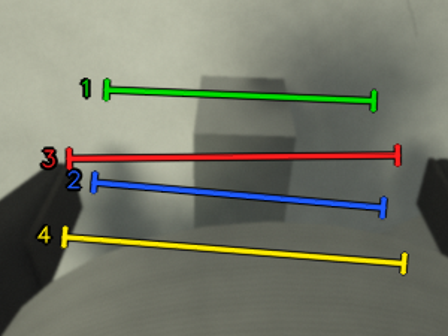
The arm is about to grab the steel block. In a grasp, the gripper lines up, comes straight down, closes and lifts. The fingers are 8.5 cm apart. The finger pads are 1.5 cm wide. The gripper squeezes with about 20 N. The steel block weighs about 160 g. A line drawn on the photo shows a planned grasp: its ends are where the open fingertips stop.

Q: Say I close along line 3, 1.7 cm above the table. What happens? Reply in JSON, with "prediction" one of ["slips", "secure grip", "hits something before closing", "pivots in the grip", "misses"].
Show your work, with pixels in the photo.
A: Open fingertips: [69, 158] and [397, 155]
Way in: clear.
The fingers overlap it by 1.1 cm from their tips.
Width at the pads: 2.2 cm
Once gripped, the pads press on it head-on.
Weight: about 160 g
Center of mass: [240, 154], 0.1 cm horizontally from the middle of where it's gripped
The pads can hold that.
Answer: {"prediction": "secure grip"}
